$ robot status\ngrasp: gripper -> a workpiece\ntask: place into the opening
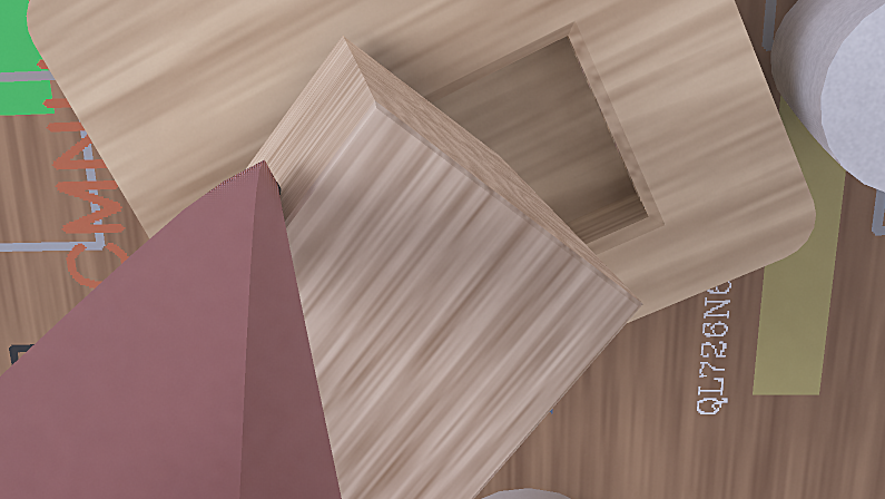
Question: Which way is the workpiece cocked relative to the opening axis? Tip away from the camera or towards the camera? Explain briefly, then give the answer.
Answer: Tip at (332, 215)
50 mm back along its center line: (342, 297)
If it were straight, that would be at (292, 319)
The difference has a component of 29.9 px towards the camera
At about 6.72 px/mm, that's 29.9 / 6.72 = 4.4 mm
Its rear end leans asin(4.4 / 50) = 5° that way, so its tip points away from the camera
Final answer: away
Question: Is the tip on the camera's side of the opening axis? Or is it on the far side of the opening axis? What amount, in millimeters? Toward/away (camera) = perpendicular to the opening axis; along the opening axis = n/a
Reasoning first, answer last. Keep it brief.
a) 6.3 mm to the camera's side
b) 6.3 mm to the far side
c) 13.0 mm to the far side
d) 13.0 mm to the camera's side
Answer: Tip at (332, 215), opening at (470, 196)
Gap along the axis ≈ 6.7 mm
Pushed straight in, it lands at (336, 204)
Its miss has a component of 33.0 px away from the camera
Scale that way ≈ 5.27 px/mm
Offset = 33.0 / 5.27 = 6.3 mm
Final answer: b
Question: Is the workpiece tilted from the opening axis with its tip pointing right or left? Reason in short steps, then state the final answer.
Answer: Tip at (332, 215)
50 mm back along its center line: (342, 297)
If it were straight, that would be at (292, 319)
The difference has a component of 46.0 px right
At about 7.26 px/mm, that's 46.0 / 7.26 = 6.3 mm
Its rear end leans asin(6.3 / 50) = 7° that way, so its tip points left
Final answer: left
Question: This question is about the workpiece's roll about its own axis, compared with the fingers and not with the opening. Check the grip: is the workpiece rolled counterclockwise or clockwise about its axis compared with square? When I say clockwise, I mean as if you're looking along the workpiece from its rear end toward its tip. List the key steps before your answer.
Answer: Across its tip, its midline runs from (255, 159) to (406, 268)
Square in the fingers, that would run from (287, 131) to (375, 294)
So it's rolled about 26° counterclockwise
Final answer: counterclockwise
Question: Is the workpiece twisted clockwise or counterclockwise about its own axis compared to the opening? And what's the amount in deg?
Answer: 26° counterclockwise
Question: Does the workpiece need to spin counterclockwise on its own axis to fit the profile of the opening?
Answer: no
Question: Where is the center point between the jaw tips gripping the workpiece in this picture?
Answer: (343, 343)
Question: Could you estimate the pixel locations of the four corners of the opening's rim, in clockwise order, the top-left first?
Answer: (295, 172), (568, 37), (650, 220), (384, 336)
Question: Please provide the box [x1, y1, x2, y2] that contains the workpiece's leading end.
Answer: [173, 39, 496, 374]
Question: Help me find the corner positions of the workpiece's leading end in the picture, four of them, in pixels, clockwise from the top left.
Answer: (343, 39), (496, 156), (323, 374), (173, 271)
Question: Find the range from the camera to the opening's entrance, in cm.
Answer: 20.5 cm
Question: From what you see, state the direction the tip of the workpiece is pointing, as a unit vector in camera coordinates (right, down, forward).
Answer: [-0.02, -0.32, 0.95]
